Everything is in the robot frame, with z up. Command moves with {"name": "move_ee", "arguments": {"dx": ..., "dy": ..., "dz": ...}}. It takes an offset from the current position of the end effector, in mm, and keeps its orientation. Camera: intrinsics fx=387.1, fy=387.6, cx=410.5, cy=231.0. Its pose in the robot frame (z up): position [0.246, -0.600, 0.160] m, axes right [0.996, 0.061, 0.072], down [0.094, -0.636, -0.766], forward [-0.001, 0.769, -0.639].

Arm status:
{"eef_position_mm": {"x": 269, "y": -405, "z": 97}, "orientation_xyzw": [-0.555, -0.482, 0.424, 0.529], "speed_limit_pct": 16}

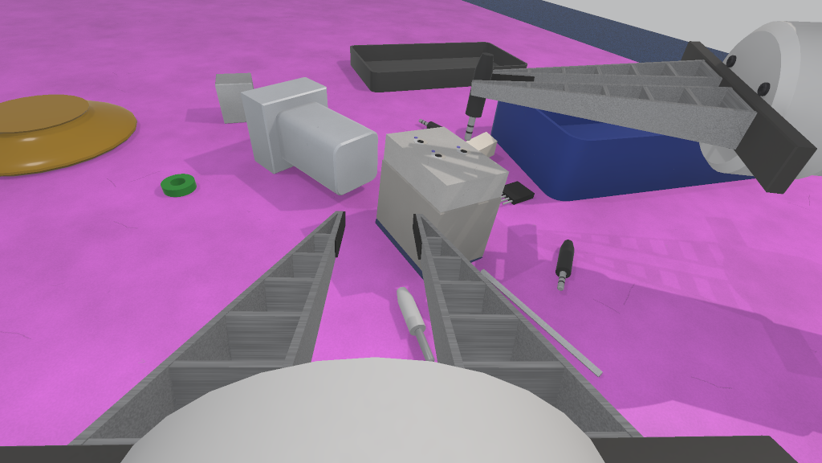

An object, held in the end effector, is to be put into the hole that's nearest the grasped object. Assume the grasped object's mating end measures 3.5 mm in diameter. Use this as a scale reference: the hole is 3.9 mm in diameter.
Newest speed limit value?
16%
